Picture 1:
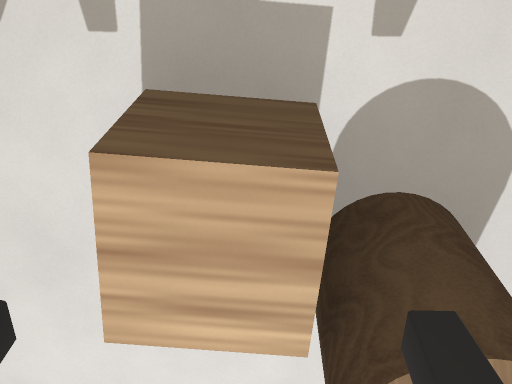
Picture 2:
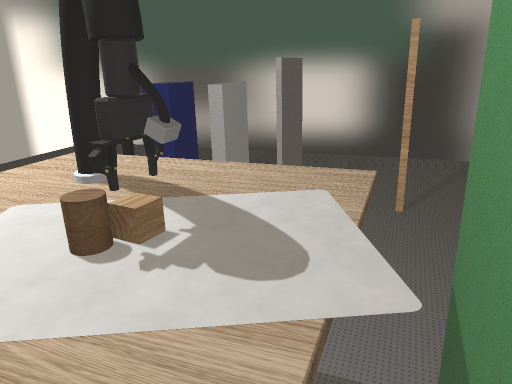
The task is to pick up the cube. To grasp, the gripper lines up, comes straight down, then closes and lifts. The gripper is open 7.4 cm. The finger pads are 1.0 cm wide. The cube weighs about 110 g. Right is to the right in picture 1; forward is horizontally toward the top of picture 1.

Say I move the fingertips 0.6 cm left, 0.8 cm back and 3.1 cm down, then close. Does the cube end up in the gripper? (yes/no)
no

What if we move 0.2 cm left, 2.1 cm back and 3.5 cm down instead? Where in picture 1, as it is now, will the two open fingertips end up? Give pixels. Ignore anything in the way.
(82, 292) and (354, 299)
